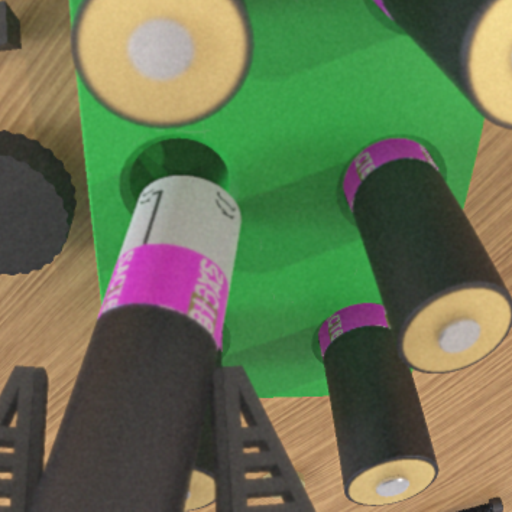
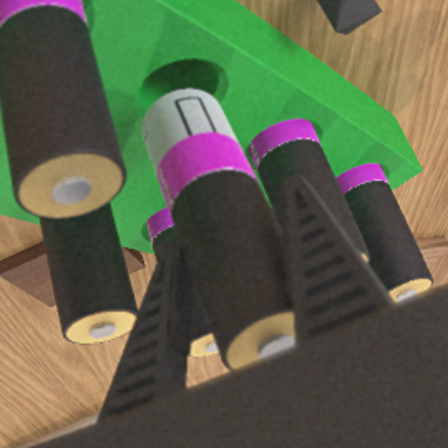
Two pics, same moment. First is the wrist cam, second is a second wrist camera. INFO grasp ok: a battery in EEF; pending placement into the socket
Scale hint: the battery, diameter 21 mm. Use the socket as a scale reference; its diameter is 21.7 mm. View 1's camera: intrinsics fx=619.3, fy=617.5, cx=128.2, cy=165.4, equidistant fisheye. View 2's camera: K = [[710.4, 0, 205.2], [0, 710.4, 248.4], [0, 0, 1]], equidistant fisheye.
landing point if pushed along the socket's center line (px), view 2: [173, 97]
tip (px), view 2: [181, 122]
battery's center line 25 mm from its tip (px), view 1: [163, 312]

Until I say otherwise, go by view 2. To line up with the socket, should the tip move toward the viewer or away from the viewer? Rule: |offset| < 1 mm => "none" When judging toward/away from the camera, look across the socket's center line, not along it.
none

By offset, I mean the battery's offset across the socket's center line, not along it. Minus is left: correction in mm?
2.3 mm

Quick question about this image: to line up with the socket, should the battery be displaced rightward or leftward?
It should be displaced rightward.
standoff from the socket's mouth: 8.7 mm
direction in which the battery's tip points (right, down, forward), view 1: [0.24, -0.64, 0.73]
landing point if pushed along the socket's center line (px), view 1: [189, 190]
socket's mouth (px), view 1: [179, 187]
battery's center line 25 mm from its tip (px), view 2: [209, 187]
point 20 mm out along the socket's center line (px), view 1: [176, 244]
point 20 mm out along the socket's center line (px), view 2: [202, 153]
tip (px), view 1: [189, 214]

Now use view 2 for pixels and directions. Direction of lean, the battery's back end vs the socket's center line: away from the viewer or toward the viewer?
toward

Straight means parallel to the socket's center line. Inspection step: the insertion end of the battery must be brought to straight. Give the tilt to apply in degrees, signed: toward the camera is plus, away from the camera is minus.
13°
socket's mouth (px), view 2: [181, 93]

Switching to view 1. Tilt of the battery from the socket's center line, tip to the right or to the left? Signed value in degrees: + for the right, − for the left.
+9

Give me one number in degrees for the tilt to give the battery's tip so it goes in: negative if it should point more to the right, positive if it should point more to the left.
+9°
